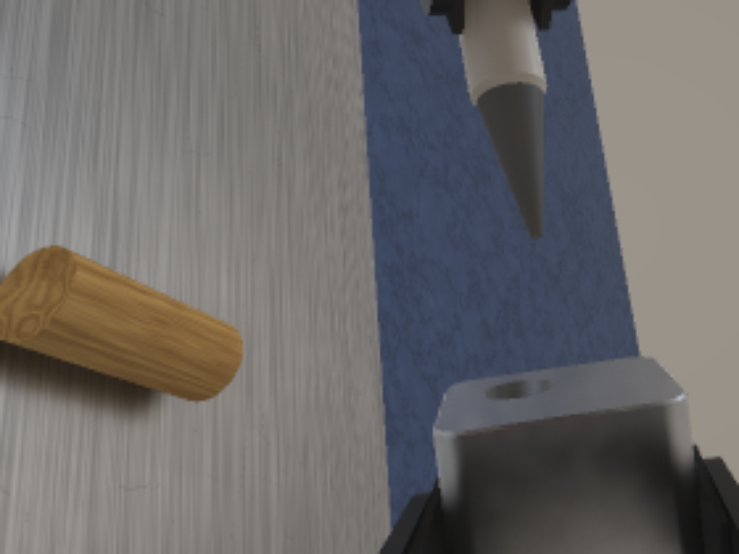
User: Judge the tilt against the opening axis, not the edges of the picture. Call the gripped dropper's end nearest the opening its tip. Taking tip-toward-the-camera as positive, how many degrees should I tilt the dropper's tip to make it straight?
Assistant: -20 degrees
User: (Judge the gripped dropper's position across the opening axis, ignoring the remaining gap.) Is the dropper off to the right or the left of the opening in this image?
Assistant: The right
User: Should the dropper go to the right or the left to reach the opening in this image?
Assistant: The left
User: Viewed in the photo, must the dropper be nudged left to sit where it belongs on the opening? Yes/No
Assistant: Yes
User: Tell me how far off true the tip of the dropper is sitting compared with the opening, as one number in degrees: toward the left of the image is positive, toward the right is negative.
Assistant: -3°
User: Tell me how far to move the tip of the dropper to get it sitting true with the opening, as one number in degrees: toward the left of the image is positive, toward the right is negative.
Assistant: 3°
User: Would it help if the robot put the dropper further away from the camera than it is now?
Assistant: Yes
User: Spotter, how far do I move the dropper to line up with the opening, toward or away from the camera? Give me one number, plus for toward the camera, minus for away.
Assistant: -22.8 mm
